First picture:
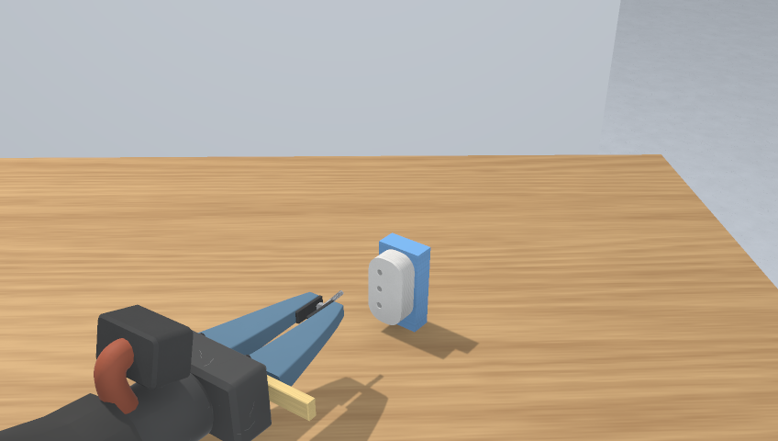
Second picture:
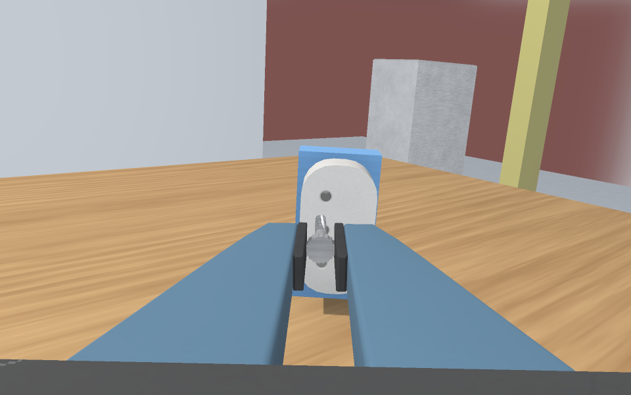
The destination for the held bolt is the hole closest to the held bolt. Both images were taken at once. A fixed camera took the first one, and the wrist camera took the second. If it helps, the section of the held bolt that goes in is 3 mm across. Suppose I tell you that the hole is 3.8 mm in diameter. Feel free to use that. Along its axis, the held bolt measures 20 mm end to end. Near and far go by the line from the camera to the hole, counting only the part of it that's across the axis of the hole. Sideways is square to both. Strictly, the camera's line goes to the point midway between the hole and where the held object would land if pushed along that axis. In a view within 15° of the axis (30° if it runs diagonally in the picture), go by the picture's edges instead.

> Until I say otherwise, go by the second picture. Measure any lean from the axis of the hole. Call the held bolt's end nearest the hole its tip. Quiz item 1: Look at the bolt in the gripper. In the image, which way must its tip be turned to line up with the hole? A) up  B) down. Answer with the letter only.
B

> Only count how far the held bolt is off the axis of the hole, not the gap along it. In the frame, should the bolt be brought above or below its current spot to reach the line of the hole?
Below

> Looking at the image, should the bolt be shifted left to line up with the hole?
No

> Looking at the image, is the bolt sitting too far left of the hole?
Yes
